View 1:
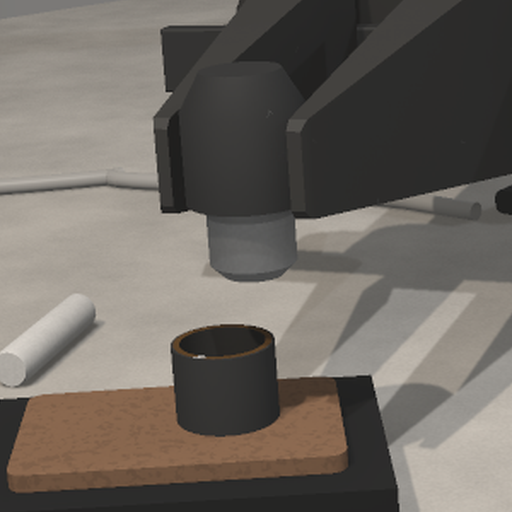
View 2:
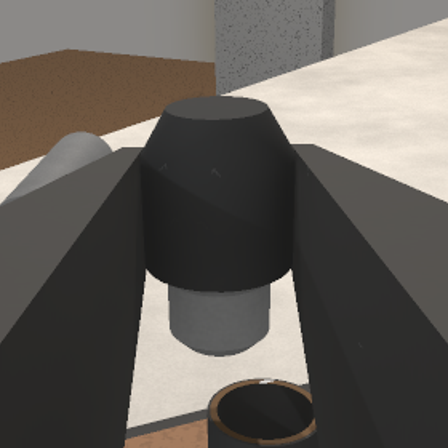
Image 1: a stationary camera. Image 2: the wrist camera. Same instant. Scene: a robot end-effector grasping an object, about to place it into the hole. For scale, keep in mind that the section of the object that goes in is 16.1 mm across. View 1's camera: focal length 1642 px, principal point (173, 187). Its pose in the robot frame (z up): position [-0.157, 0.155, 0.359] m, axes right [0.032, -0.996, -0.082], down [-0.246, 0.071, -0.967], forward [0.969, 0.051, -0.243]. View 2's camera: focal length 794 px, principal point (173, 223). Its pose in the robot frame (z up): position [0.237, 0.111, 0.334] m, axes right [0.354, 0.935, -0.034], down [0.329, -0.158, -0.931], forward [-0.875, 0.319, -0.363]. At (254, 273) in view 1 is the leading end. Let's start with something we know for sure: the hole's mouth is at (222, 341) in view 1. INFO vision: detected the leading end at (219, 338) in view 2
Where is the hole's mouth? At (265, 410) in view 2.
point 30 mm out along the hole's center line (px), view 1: (210, 187)
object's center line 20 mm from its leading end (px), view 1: (246, 167)
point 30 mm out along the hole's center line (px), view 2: (267, 245)
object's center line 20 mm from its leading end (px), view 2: (218, 223)
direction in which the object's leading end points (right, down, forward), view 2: [0.03, 0.93, 0.36]
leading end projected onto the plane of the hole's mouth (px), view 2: (220, 410)
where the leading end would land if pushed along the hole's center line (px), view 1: (259, 344)

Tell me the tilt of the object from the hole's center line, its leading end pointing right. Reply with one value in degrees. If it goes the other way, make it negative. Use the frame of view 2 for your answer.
0

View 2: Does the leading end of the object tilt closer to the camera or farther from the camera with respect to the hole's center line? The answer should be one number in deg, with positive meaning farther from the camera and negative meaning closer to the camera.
0

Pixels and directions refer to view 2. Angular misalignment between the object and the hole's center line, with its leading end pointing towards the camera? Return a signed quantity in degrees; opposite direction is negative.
0

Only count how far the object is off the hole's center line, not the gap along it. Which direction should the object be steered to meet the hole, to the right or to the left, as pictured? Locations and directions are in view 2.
It should be steered to the right.

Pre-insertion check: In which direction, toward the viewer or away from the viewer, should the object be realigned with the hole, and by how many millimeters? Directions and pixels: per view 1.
Away from the viewer, 3 mm

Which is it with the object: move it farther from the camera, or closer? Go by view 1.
Move it farther from the camera, 3 mm.
